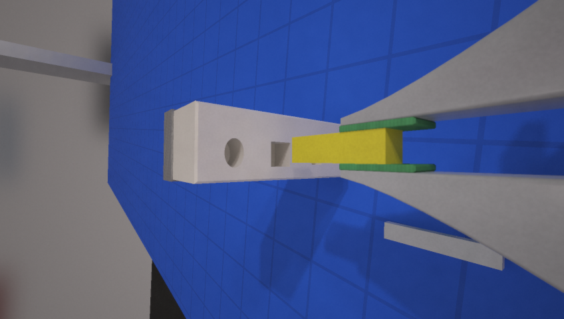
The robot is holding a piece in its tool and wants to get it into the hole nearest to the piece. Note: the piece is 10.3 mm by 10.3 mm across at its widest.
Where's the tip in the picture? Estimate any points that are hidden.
[301, 150]
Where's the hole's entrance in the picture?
[280, 154]
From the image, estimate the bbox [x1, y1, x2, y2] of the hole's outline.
[270, 141, 290, 166]
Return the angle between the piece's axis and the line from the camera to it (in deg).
43 deg
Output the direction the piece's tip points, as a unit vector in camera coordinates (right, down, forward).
[-0.63, 0.00, 0.78]
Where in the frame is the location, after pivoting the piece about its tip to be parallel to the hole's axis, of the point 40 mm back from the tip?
[394, 146]
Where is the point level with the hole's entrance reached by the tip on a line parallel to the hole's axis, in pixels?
[285, 150]
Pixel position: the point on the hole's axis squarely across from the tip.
[296, 154]
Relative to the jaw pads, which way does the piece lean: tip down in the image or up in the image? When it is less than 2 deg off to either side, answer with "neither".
neither
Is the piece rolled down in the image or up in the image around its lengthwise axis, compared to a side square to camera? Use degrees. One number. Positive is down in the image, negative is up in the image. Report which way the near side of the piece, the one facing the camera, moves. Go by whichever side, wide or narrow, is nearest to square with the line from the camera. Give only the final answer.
-3
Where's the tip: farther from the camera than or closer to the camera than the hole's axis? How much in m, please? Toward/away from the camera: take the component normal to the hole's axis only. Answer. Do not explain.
Farther, 0.0025 m
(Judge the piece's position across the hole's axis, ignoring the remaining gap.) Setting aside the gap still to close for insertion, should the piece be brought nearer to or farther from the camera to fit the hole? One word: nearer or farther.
nearer
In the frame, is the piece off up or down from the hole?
up
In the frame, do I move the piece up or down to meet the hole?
down
